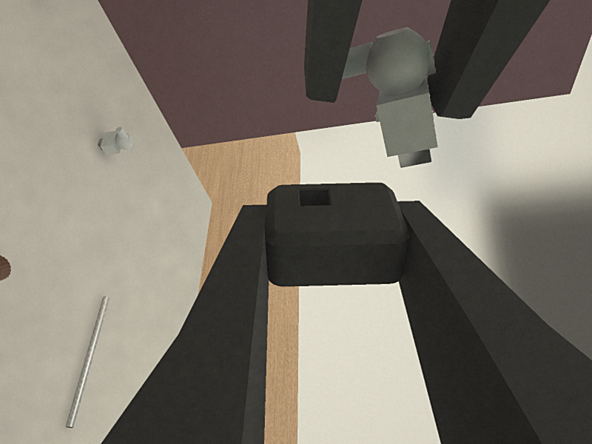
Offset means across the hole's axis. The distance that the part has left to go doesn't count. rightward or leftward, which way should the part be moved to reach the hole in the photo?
leftward
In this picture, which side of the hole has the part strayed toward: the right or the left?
It has strayed toward the right.
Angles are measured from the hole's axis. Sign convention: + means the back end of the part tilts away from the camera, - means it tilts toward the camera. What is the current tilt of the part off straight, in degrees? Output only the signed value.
+7
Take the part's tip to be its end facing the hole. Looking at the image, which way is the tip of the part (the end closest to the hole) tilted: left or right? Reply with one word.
right
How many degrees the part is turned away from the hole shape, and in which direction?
13° clockwise
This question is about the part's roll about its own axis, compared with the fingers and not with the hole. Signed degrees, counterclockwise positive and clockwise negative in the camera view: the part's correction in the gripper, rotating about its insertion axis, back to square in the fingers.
17°
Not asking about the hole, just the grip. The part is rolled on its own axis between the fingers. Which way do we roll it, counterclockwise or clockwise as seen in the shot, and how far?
Counterclockwise, 17°
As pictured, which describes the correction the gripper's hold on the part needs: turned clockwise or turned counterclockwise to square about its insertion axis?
It needs to be turned counterclockwise.
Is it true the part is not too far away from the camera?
No
